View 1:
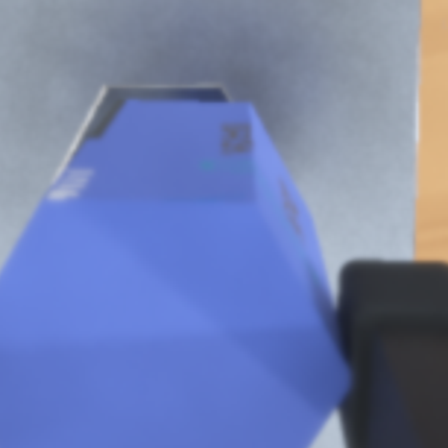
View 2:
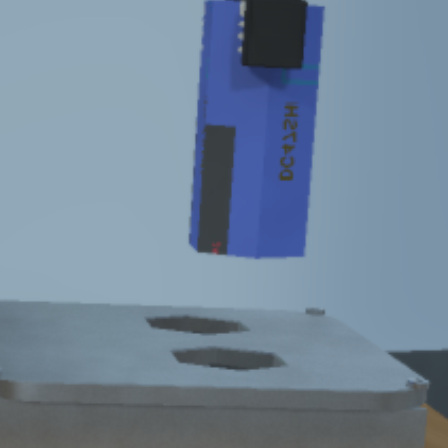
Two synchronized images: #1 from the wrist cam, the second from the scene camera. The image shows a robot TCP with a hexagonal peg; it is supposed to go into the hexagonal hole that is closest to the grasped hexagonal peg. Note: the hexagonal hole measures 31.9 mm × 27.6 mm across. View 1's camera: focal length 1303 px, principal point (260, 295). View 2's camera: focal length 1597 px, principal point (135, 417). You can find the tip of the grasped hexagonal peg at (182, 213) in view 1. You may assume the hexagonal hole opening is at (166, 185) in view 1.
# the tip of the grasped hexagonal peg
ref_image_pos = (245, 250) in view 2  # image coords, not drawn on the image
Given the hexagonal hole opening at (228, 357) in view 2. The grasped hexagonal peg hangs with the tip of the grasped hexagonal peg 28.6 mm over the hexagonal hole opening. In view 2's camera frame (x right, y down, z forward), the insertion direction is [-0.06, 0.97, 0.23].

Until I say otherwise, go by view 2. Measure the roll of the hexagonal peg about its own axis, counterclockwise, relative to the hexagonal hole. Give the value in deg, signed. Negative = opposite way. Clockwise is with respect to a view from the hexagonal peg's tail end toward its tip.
-2

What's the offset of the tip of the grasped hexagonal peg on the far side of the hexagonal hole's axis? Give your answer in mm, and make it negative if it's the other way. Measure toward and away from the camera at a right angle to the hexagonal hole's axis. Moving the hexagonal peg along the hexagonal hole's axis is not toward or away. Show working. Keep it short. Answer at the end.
Tip at (245, 250), hexagonal hole at (228, 357)
Gap along the axis ≈ 28.6 mm
Pushed straight in, it lands at (237, 360)
Its miss has a component of 2.3 px to the near side
Scale that way ≈ 0.73 px/mm
Offset = 2.3 / 0.73 = 3.2 mm
Answer: -3.2

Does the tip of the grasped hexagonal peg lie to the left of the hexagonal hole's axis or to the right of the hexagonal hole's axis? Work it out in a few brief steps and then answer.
Tip at (245, 250), hexagonal hole at (228, 357)
Gap along the axis ≈ 28.6 mm
Pushed straight in, it lands at (237, 360)
Its miss has a component of 9.7 px right
Scale that way ≈ 3.87 px/mm
Offset = 9.7 / 3.87 = 2.5 mm
Answer: Right

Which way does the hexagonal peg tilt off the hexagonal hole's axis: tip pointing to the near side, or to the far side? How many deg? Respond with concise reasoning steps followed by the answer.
If it were straight, the hexagonal peg would be seen about 83° from end-on
It's seen about 83° from end-on
Its tail end leans 83 - 83 = 0°
Answer: 0 degrees
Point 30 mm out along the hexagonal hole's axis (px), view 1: (152, 231)
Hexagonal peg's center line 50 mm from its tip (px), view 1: (157, 335)
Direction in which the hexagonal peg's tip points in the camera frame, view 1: [-0.01, -0.26, 0.96]
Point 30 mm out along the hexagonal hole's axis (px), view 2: (236, 242)
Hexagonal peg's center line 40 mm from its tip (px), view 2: (257, 89)
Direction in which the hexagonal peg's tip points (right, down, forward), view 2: [-0.06, 0.97, 0.23]
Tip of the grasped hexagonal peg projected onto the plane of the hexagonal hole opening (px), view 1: (191, 172)
